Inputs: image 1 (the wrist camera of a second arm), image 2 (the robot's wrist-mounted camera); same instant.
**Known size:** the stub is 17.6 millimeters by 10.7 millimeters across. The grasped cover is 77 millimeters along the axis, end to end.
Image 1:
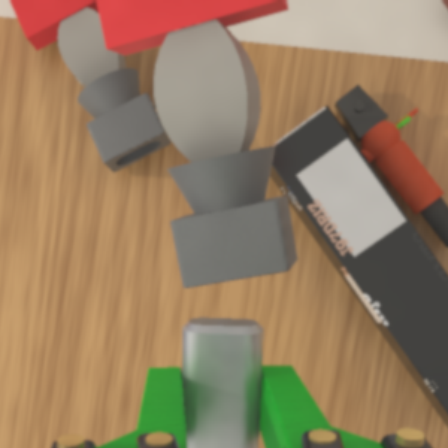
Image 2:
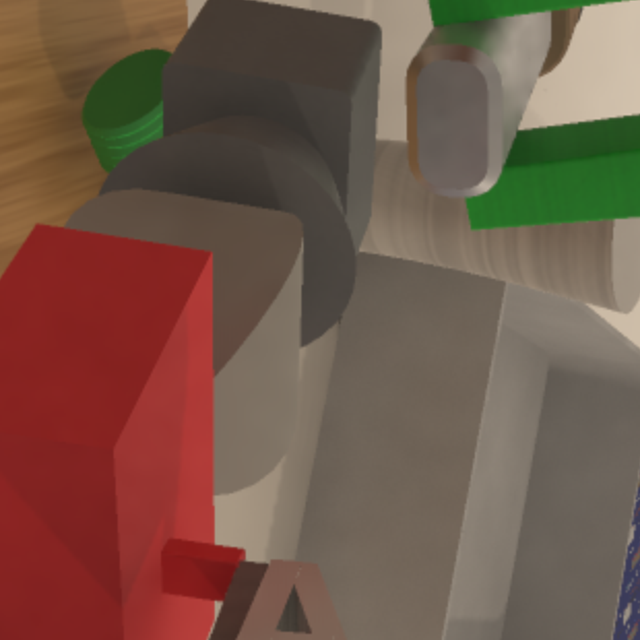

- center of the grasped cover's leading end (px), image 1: (241,274)
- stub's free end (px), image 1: (222,321)
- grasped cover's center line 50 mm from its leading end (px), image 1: (201,50)
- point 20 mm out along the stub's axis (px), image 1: (225,228)
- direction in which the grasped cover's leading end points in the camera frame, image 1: [0.20, 0.95, 0.22]
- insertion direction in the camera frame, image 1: [0.00, 0.96, 0.27]
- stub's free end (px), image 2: (452,125)
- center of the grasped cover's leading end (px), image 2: (292,112)
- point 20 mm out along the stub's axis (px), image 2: (422,184)
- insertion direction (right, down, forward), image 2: [0.01, -0.43, 0.90]
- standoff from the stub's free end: 8 mm
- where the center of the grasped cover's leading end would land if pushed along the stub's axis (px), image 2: (310,91)
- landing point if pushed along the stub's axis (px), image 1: (240,308)

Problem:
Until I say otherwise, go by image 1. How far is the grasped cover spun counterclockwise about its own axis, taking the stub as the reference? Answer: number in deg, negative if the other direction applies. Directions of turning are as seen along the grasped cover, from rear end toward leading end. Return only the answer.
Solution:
-7

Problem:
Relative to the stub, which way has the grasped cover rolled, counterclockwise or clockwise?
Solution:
clockwise

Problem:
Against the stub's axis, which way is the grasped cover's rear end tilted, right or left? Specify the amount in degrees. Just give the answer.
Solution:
left, 12°

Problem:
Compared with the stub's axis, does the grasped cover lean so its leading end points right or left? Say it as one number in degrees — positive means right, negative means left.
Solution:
12

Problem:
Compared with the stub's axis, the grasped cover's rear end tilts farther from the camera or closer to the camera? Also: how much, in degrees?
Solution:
farther, 1°

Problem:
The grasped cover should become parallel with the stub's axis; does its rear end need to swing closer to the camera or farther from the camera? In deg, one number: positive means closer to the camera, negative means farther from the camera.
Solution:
1

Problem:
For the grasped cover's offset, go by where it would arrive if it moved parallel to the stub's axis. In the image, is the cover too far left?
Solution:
No

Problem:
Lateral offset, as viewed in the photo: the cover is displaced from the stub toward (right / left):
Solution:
Right

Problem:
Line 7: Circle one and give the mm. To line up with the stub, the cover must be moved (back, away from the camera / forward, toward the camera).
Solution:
Forward, toward the camera, 15 mm

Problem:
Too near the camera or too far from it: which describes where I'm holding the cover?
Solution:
Too far from it.

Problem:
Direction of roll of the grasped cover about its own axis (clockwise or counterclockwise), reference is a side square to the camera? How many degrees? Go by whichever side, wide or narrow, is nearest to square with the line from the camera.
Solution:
clockwise, 12°

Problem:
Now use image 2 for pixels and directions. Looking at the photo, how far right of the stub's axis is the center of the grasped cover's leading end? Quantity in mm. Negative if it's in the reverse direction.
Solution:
-15

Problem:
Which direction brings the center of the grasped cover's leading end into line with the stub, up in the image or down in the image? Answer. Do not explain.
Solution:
down
